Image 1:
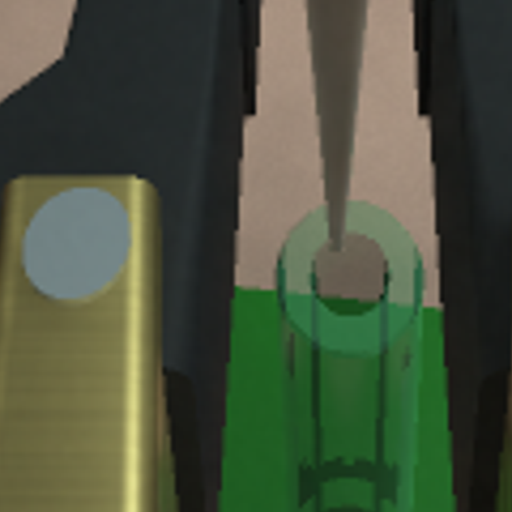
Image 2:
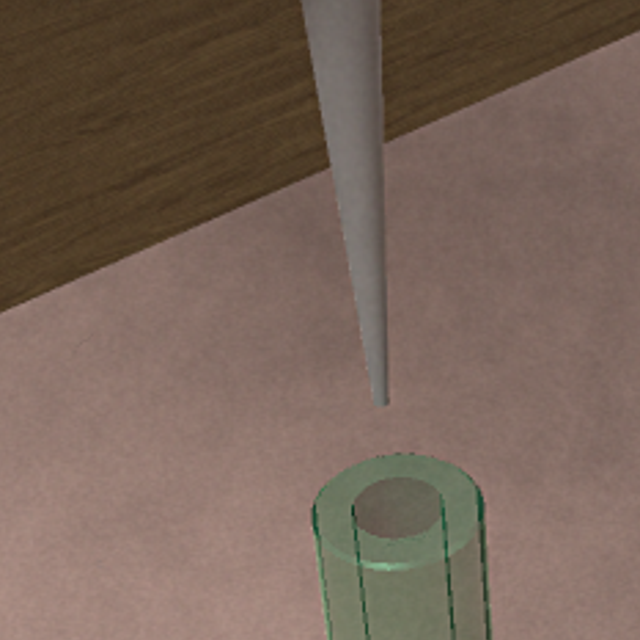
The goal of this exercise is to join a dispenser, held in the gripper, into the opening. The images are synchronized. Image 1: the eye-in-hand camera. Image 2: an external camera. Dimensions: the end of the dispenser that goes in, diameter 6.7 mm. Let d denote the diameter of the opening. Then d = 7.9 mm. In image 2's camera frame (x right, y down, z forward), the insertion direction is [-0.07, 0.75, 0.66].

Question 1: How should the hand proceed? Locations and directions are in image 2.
Move the dispenser 1 mm right and 3 mm to the near side. Then slide it straight in.
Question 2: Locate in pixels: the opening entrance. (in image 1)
(349, 273)
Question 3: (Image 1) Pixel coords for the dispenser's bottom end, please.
(336, 244)
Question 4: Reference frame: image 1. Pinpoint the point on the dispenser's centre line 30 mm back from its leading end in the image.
(336, 37)
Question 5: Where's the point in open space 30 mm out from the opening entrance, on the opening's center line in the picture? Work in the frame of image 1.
(351, 81)
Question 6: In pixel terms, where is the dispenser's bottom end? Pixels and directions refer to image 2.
(381, 402)
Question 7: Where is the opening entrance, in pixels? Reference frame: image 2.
(398, 507)
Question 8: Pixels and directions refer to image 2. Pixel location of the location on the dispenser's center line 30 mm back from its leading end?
(351, 104)
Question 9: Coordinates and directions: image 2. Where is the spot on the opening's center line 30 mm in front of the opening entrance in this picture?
(370, 227)
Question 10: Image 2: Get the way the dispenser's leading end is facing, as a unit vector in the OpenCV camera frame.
[-0.07, 0.75, 0.66]
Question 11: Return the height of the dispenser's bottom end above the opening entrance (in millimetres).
10 mm
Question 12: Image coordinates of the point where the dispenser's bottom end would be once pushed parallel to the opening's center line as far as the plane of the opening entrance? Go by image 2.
(389, 486)
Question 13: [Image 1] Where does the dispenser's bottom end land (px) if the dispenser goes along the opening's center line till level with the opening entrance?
(336, 301)
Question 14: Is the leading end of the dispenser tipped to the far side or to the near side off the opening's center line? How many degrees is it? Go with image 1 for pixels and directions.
0°
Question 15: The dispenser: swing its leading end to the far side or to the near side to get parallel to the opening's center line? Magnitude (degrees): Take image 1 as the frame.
0°
